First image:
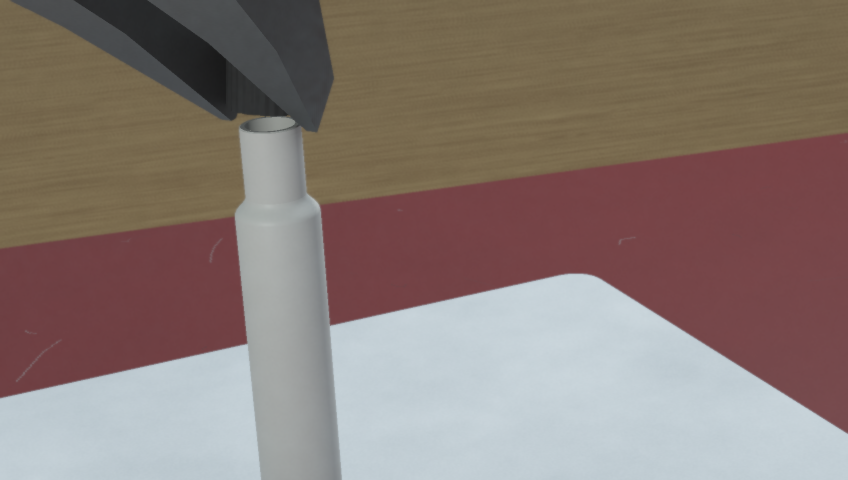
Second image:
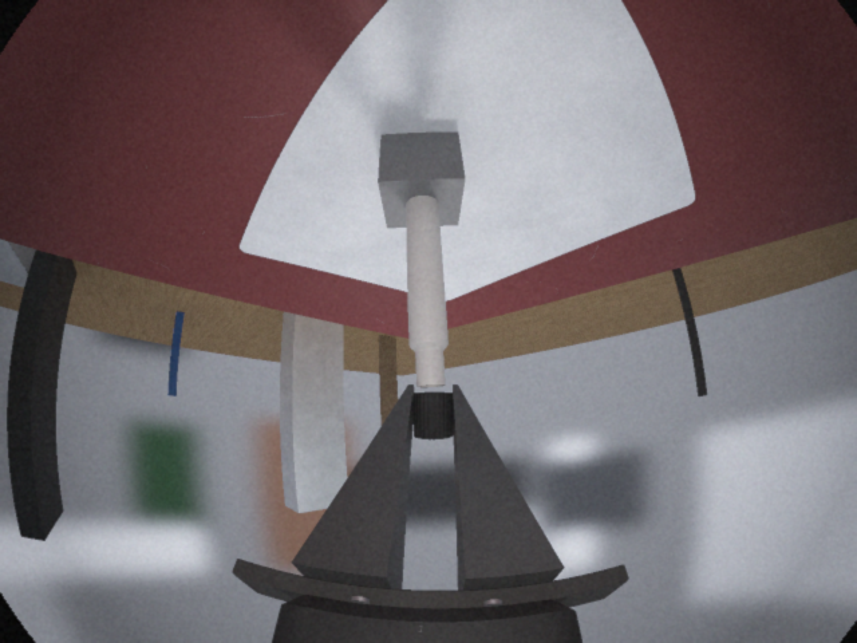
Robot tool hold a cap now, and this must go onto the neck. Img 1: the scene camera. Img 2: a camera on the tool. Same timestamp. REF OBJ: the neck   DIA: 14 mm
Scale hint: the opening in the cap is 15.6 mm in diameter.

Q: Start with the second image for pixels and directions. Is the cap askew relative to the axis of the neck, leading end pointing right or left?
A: Right
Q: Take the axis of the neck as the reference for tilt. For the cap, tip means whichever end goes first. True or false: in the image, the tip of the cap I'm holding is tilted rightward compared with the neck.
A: True
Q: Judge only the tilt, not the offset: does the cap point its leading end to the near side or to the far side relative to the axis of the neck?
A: Near side
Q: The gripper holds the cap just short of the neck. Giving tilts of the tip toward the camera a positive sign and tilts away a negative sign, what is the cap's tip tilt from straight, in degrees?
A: +7°
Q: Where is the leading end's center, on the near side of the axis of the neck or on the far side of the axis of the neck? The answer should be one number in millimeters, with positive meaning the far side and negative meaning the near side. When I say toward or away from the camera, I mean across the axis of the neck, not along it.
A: +2
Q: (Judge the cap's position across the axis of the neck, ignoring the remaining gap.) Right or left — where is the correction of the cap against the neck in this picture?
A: Left
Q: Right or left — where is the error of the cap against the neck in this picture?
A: Right
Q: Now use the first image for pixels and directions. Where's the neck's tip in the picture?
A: (269, 124)
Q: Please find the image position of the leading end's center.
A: (269, 108)
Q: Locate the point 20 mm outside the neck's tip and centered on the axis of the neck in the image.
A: (262, 37)
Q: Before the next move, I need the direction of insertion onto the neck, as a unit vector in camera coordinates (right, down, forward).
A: [0.05, 0.94, 0.34]
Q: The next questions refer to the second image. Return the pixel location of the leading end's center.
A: (432, 393)
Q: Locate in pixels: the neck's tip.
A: (431, 386)
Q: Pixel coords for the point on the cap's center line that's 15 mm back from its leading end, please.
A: (433, 423)
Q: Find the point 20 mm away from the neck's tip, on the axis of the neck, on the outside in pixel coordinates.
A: (433, 426)
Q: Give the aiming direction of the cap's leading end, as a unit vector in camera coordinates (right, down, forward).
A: [-0.01, -0.99, 0.16]
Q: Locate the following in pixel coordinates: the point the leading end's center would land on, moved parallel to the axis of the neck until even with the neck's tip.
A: (432, 386)
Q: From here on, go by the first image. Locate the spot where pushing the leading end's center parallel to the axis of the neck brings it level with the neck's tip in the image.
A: (270, 122)
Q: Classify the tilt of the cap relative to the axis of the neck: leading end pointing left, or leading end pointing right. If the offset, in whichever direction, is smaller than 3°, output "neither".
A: Left
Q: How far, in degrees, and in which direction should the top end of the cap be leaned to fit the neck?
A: 6° to the left
